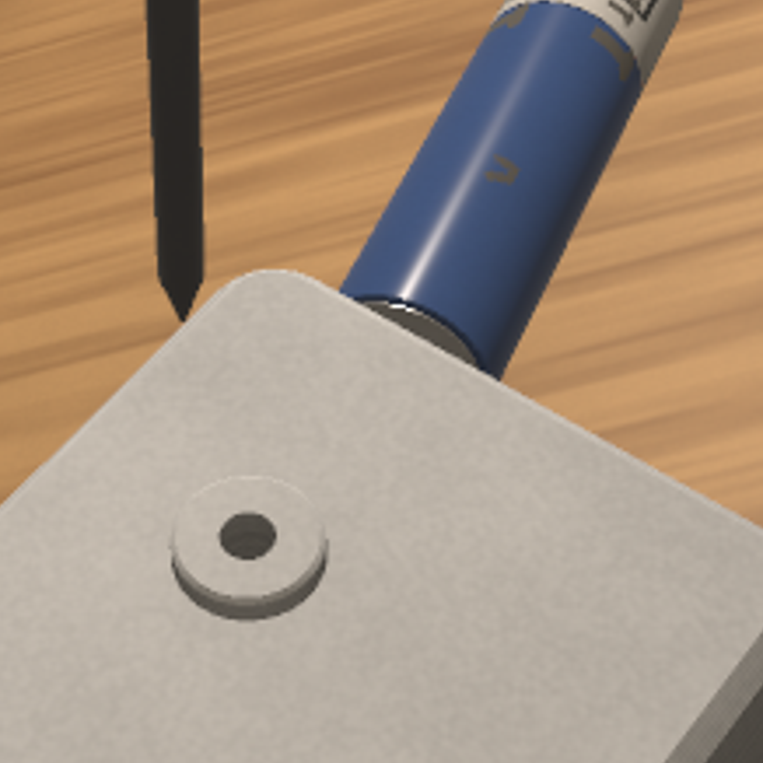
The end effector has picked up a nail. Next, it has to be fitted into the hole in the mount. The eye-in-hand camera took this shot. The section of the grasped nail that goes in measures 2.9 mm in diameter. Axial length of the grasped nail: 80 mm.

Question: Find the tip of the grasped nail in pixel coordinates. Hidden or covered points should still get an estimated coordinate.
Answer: [182, 319]
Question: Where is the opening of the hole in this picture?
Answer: [247, 536]
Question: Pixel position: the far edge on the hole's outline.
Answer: [245, 512]
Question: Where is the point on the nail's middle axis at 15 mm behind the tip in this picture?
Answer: [177, 151]
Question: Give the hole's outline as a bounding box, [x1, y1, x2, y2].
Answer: [219, 512, 276, 559]
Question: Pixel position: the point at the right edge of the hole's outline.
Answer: [276, 533]
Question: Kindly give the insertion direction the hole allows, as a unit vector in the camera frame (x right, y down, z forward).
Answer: [0.06, 0.67, 0.74]
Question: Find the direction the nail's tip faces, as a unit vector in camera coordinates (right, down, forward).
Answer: [0.02, 0.67, 0.74]
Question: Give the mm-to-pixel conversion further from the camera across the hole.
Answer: 11.3
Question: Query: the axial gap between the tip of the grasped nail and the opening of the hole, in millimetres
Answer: 33
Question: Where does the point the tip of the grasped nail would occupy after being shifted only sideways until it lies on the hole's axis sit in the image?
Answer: [225, 240]
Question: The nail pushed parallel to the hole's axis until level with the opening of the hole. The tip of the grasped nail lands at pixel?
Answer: [211, 611]
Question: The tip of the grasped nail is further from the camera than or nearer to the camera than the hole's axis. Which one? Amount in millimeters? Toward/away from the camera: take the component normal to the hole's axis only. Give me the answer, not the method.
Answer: 6 mm nearer
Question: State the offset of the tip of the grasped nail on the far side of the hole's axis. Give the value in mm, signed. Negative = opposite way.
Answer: -6
